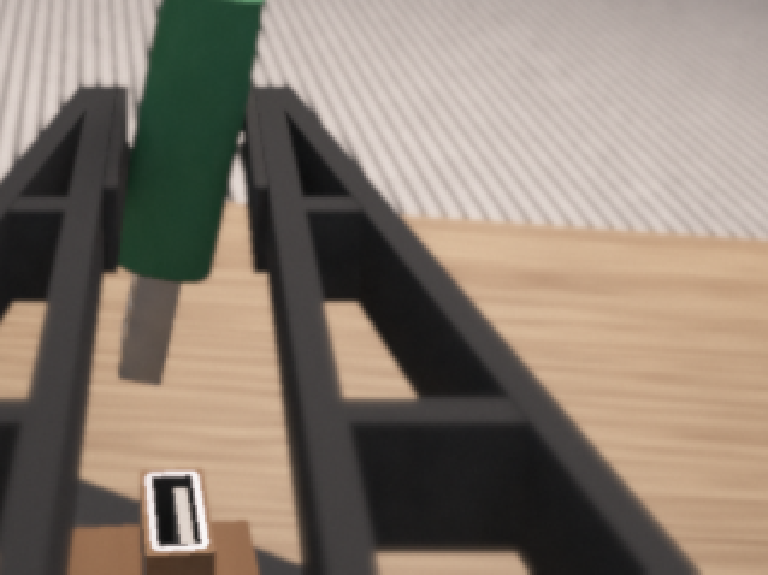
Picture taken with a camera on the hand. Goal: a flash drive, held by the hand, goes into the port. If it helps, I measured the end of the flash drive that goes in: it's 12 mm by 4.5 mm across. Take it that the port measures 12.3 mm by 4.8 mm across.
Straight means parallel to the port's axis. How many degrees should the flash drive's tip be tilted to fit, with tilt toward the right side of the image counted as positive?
11°
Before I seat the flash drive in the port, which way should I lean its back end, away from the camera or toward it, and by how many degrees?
Toward the camera, by 3 degrees.
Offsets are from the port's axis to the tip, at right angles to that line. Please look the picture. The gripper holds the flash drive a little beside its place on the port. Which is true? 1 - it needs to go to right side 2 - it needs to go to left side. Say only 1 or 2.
1
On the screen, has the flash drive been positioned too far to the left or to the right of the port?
It has been positioned too far to the left.
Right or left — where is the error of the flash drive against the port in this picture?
Left
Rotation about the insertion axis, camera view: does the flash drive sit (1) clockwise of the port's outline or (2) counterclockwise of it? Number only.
1
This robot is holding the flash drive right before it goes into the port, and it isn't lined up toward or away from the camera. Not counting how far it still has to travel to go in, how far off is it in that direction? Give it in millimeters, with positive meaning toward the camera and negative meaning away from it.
+2.0 mm
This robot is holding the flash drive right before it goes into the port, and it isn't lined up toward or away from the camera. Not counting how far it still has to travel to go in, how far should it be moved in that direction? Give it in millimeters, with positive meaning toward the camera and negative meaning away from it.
-2.0 mm
